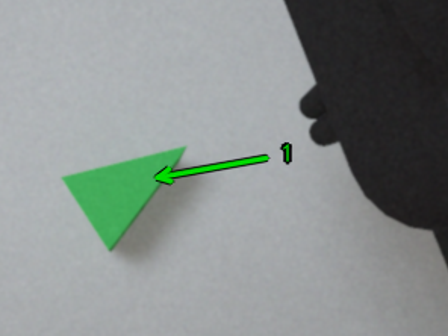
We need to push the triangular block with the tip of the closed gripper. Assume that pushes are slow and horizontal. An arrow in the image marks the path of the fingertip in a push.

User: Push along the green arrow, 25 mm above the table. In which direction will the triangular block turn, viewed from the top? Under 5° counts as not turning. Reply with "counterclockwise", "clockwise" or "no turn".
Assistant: counterclockwise

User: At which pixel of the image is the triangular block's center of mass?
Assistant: (119, 195)
